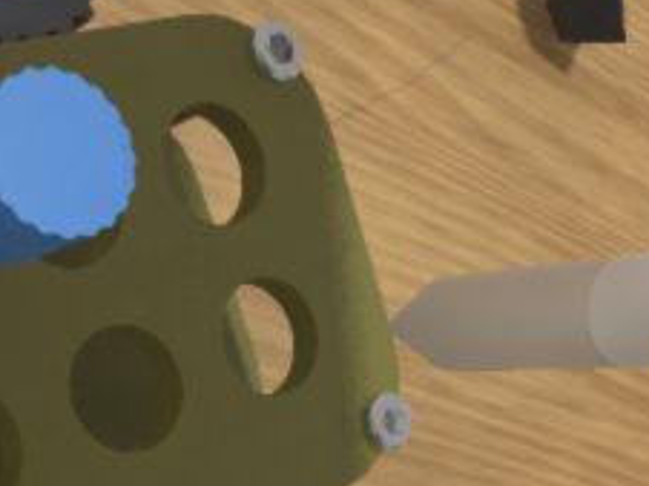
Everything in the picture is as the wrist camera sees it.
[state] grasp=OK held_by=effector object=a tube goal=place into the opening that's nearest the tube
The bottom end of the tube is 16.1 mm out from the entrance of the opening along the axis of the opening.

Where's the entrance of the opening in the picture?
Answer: (271, 336)
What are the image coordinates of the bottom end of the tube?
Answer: (398, 326)
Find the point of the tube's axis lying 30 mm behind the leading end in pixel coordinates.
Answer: (618, 312)
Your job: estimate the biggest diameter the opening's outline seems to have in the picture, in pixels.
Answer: 119 px
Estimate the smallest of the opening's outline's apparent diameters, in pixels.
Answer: 94 px
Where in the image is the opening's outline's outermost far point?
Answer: (316, 326)
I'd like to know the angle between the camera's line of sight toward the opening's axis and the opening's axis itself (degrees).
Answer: 37°
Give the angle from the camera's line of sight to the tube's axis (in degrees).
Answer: 38°
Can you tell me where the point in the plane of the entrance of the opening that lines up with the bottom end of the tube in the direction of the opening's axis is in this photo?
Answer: (303, 346)
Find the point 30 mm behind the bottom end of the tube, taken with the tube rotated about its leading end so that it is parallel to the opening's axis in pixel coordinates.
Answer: (632, 278)
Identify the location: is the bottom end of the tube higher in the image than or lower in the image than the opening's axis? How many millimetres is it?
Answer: lower, 2 mm
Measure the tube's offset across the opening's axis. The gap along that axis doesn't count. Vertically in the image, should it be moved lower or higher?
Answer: Higher
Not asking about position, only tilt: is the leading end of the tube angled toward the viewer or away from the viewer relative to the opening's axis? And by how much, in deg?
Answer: away, 5°
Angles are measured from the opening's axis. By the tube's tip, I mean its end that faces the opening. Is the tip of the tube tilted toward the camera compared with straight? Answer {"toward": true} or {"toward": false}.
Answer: {"toward": false}
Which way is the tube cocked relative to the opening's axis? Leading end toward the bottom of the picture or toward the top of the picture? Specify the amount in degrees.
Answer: up, 5°
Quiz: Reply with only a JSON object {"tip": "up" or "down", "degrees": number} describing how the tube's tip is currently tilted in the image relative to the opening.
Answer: {"tip": "up", "degrees": 5}
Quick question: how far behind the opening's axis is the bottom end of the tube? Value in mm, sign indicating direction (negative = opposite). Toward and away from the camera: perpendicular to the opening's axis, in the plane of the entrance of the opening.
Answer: +4
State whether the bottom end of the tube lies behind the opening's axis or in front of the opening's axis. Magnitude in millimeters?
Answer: behind, 4 mm
